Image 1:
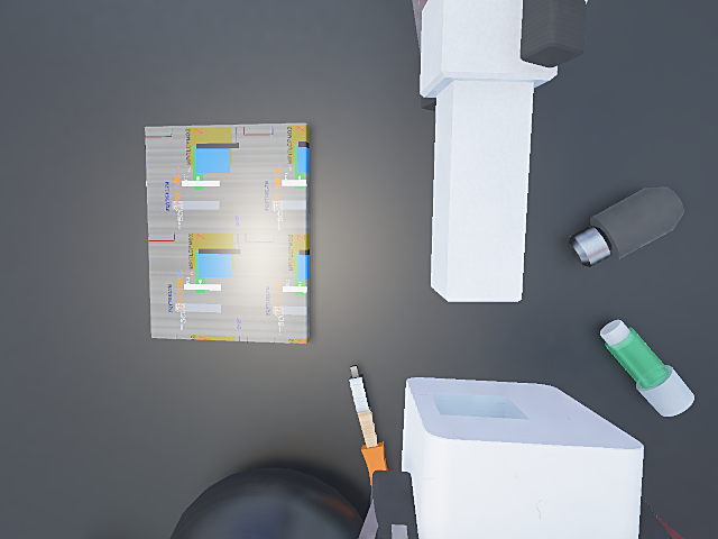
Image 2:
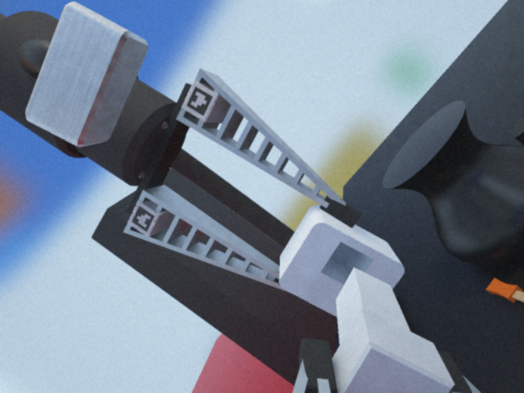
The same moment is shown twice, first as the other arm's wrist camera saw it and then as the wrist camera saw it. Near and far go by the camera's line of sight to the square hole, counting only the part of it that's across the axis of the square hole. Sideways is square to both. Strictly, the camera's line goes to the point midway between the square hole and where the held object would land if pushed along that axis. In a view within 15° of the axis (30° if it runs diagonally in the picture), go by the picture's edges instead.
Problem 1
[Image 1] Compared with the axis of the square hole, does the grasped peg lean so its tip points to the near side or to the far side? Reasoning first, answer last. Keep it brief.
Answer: Tip at [473, 294]
50 mm back along its center line: [482, 83]
If it were straight, that would be at [484, 91]
The difference has a component of 9.9 px to the near side
At about 1.43 px/mm, that's 9.9 / 1.43 = 6.9 mm
Its rear end leans asin(6.9 / 50) = 8° that way, so its tip points to the far side
Final answer: far side
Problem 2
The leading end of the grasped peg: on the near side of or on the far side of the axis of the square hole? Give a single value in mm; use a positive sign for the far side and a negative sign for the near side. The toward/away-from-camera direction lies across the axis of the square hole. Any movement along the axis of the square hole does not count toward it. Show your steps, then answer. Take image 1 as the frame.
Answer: Image 1: tip at [473, 294], square hole at [475, 404]
Image 2: tip at [362, 292], square hole at [346, 266]
Let g be the gap along the axis, d the offset away from image 1's camera, and s the offset to the right in image 1
s ≈ -2.0 mm
In image 1 it looks 26.3 mm out along the axis: 0.97 g + 0.25 d = 26.3
In image 2 it looks 13.0 mm out along the axis: 0.46 g + 0.78 d + 0.42 s = 13.0
Solving: g = 26.6 mm, d = 2.1 mm
Final answer: 2.1
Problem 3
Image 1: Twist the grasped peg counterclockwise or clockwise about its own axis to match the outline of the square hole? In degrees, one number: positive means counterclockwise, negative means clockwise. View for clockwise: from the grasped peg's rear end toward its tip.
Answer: -4
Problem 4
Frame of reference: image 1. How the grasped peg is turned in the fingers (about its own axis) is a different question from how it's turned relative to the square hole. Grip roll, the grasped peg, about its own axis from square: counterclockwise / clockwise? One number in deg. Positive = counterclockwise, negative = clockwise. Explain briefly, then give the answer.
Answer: Across its tip, its midline runs from [440, 294] to [505, 294]
Square in the fingers, that would run from [444, 297] to [499, 292]
So it's rolled about 21° clockwise
Final answer: -21
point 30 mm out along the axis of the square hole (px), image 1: [482, 281]
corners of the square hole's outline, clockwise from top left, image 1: [428, 392], [505, 396], [530, 419], [440, 414]
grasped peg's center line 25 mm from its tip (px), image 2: [369, 318]
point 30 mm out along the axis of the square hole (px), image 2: [357, 296]
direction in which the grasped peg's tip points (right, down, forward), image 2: [0.15, -0.17, 0.97]
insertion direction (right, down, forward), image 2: [0.06, -0.27, 0.96]
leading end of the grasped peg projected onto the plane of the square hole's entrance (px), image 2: [352, 265]
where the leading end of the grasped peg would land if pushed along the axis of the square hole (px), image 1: [467, 401]
